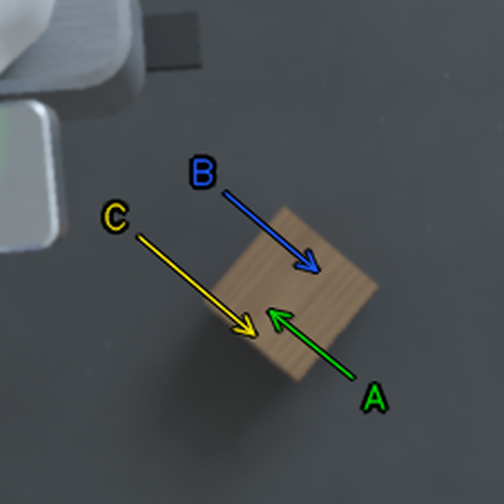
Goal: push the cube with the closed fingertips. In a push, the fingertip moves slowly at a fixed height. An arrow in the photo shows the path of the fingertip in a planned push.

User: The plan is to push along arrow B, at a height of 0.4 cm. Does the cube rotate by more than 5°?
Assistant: Yes.
